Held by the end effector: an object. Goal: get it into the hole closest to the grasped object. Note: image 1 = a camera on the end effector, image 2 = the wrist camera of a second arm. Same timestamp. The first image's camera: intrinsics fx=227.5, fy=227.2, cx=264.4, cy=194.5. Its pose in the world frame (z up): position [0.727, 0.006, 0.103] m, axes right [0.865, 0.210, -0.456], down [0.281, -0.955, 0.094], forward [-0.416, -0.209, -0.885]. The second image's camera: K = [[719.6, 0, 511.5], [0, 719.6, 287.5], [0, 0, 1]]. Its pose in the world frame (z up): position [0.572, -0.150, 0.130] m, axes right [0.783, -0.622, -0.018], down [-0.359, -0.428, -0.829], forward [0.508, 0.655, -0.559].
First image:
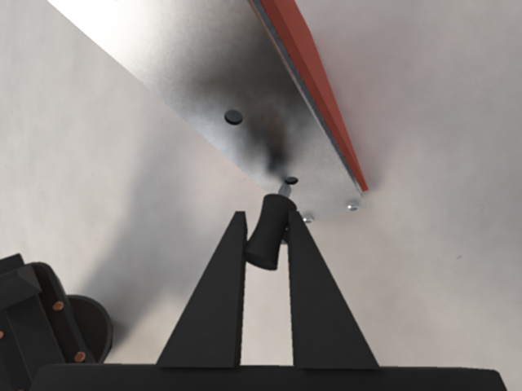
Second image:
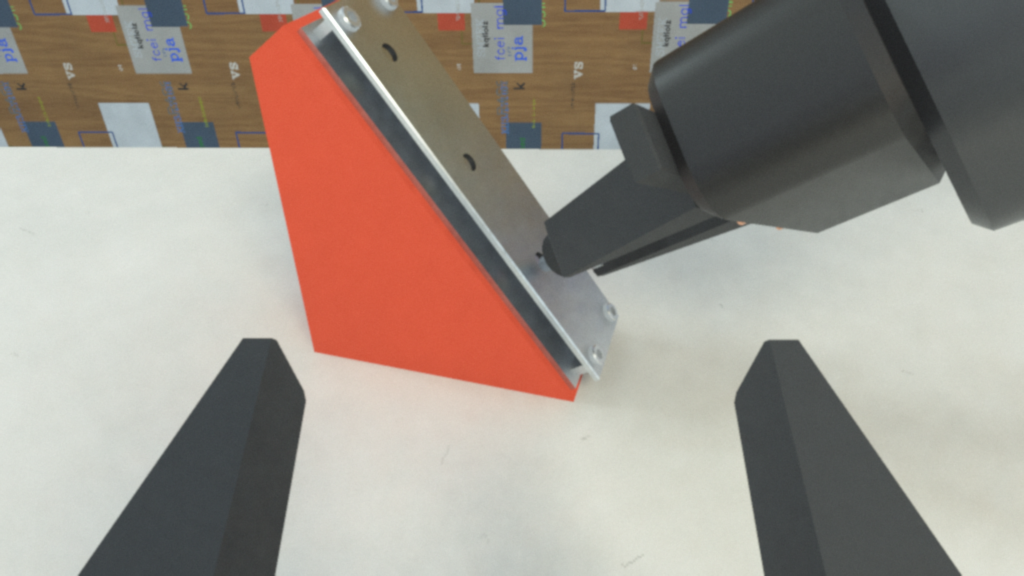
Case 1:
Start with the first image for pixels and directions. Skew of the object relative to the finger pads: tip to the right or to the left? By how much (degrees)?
20 deg right
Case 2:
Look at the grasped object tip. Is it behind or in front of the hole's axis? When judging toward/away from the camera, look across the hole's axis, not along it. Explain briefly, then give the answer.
The first image: tip at [286, 187], hole at [291, 180]
The second image: tip at [543, 265], hole at [541, 260]
Let g be the gap along the axis, d the offset away from the first image's camera, and s the offset to the right in the first image
s ≈ -2.2 mm
In the first image it looks 2.4 mm out along the axis: 0.79 g + 0.61 d + 0.01 s = 2.4
In the second image it looks 1.7 mm across the axis (down is positive): 0.99 d + 0.11 s = 1.7
Solving: g = 1.6 mm, d = 2.0 mm
So: behind
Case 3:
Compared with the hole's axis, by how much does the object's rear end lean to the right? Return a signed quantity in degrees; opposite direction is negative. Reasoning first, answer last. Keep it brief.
Tip at [286, 187]
30 mm back along its center line: [261, 251]
If it were straight, that would be at [290, 255]
The difference has a component of 28.6 px to the left
At about 2.83 px/mm, that's 28.6 / 2.83 = 10.1 mm
Its rear end leans asin(10.1 / 30) = 20° that way, so its tip points to the right
So: -20
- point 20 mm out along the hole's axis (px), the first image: [294, 223]
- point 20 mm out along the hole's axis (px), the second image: [594, 234]
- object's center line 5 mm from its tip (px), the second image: [553, 259]
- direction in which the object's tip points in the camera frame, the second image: [-0.54, 0.32, 0.78]
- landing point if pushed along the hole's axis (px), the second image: [540, 267]
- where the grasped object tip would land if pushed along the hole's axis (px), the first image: [286, 184]
